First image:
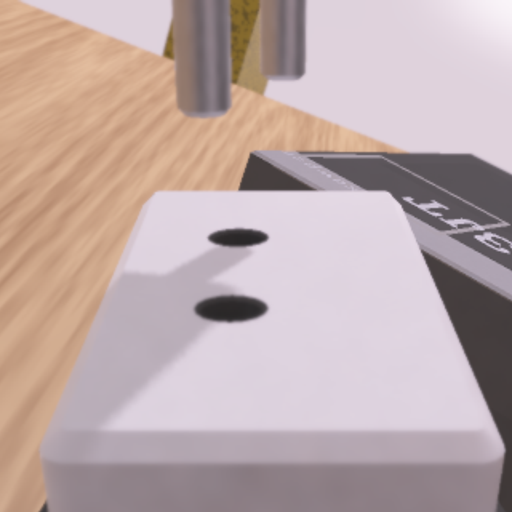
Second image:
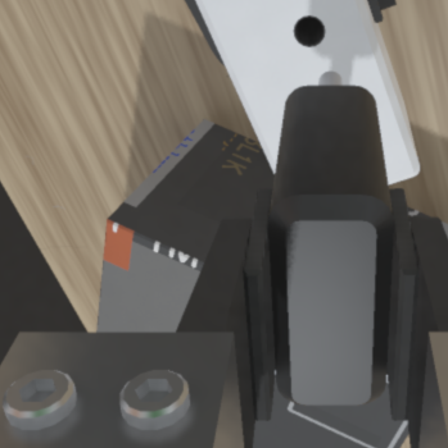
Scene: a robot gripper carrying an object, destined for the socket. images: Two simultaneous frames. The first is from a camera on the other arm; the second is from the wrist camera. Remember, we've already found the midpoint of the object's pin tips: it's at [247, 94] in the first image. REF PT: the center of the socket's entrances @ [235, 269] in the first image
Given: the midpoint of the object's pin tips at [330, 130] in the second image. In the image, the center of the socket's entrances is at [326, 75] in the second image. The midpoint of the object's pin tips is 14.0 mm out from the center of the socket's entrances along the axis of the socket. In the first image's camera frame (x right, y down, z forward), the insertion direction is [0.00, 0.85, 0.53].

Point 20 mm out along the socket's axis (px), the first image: [229, 26]
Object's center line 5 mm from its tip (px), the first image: [246, 31]
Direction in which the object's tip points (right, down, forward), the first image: [0.00, 0.85, 0.53]
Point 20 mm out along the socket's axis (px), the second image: [326, 113]
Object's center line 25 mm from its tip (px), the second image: [330, 193]
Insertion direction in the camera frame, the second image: [0.00, -0.51, 0.86]
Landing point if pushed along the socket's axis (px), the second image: [330, 102]
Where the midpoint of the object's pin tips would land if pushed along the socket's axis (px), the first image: [249, 249]
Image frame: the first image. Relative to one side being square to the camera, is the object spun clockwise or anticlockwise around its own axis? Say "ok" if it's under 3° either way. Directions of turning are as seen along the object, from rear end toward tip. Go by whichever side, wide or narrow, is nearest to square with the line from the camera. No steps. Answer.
Clockwise
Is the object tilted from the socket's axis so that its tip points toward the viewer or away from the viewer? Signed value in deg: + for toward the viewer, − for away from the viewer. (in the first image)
0
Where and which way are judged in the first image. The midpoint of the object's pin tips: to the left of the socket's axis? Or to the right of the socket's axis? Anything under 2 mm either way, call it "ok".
ok
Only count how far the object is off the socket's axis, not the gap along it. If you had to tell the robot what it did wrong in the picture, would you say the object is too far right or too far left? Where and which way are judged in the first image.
I'd say it's too far right.
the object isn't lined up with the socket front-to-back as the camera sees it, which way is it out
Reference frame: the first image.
back, away from the camera
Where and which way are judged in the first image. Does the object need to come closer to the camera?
Yes.
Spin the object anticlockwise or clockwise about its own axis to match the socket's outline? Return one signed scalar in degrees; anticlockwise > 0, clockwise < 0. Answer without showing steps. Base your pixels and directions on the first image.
20
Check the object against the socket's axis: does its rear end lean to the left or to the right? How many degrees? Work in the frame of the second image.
0°
